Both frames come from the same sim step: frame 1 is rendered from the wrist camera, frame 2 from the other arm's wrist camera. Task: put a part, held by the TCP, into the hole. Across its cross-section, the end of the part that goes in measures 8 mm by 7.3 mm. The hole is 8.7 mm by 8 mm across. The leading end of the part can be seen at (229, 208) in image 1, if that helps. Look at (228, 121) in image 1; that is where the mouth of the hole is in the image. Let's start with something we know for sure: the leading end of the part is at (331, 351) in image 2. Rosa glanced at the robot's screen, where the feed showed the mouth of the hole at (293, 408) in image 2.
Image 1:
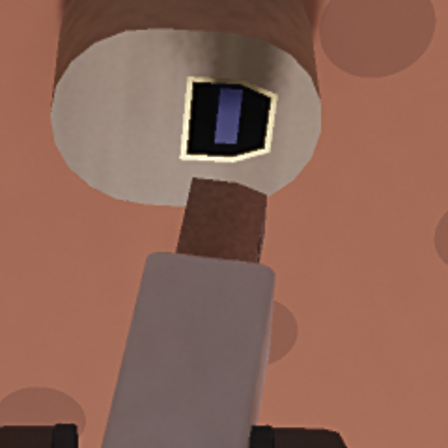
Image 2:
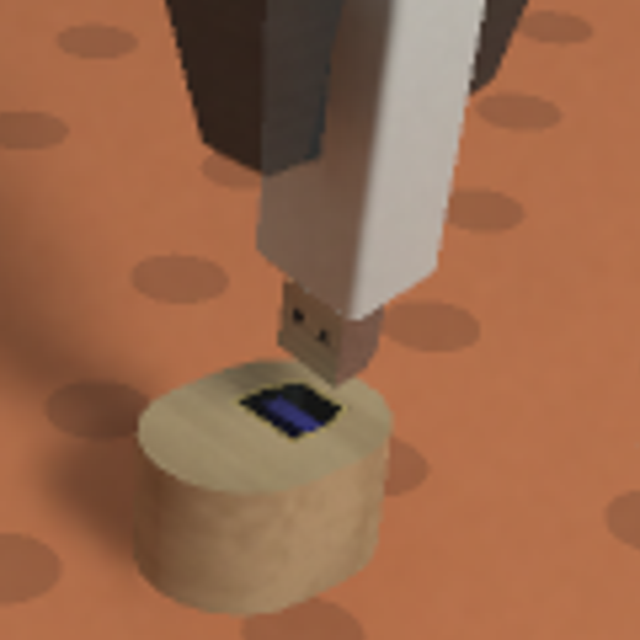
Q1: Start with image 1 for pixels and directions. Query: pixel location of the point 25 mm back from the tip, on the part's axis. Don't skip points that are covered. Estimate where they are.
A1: (187, 414)
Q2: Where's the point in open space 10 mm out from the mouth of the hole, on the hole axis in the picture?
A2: (231, 179)
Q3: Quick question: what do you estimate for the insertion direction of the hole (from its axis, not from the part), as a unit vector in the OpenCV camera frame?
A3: [0.01, -0.70, 0.71]
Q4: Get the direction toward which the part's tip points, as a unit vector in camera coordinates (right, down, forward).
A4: [0.18, -0.81, 0.56]
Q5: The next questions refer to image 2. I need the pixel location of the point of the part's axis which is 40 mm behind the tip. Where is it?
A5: (379, 15)
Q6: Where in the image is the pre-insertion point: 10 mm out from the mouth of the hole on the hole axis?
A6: (301, 322)
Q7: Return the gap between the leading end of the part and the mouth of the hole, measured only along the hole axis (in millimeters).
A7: 8.8 mm
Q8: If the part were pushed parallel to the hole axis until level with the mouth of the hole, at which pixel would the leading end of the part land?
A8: (324, 426)
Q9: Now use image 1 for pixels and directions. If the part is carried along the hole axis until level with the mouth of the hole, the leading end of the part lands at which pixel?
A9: (227, 156)
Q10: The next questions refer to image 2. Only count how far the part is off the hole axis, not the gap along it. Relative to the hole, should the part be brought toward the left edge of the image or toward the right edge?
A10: It should be brought toward the left edge.
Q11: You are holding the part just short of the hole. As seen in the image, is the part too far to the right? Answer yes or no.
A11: Yes
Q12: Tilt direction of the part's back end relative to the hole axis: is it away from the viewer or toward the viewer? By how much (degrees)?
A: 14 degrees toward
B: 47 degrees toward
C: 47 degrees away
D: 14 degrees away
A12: A
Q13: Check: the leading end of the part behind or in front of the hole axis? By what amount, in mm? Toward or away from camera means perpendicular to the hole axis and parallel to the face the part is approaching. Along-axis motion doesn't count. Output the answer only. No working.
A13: In front, 2.8 mm
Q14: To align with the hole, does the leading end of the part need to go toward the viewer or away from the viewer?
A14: Away
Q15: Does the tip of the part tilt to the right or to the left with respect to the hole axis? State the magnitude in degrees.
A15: Left, 1 degree
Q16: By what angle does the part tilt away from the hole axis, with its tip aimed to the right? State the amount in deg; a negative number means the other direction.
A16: -1
